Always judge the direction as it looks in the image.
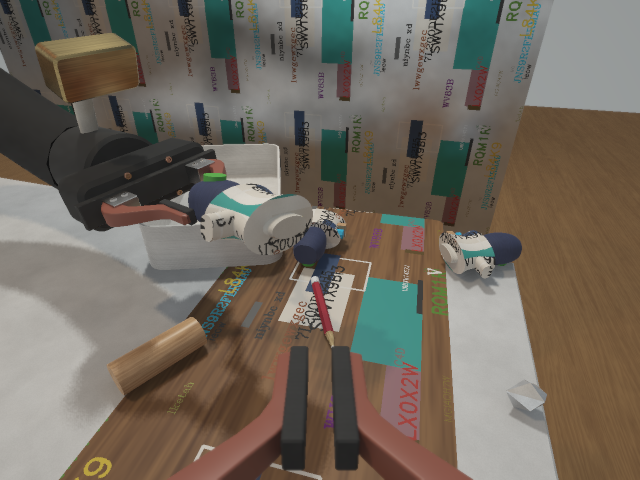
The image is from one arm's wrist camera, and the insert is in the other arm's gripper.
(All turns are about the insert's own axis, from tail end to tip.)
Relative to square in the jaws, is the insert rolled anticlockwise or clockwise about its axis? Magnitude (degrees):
Clockwise, 17 degrees
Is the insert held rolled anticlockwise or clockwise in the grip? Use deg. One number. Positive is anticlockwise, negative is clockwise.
-17
